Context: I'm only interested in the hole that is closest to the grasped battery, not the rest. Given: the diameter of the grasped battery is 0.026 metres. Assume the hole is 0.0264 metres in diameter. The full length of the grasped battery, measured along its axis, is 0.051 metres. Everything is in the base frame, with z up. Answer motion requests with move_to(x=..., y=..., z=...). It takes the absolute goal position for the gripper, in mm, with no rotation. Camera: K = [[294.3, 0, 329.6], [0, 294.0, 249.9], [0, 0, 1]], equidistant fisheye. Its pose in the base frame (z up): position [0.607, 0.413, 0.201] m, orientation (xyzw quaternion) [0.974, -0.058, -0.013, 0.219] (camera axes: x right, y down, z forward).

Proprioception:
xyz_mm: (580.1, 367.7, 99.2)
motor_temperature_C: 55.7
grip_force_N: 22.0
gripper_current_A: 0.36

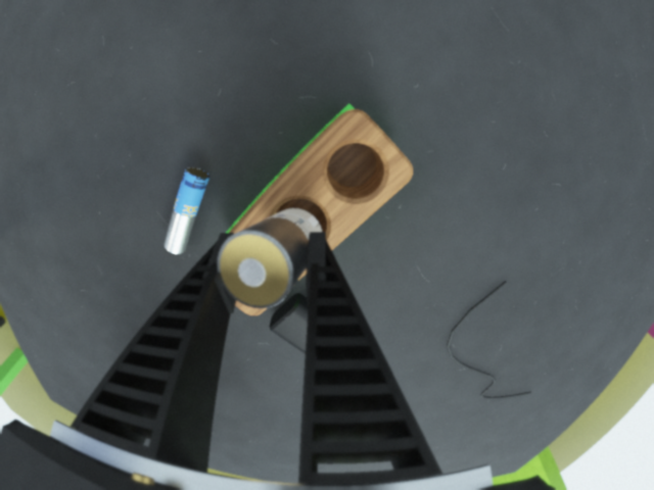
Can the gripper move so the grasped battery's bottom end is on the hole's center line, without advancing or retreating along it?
move_to(x=582.1, y=370.3, z=99.2)

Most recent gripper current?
0.36 A
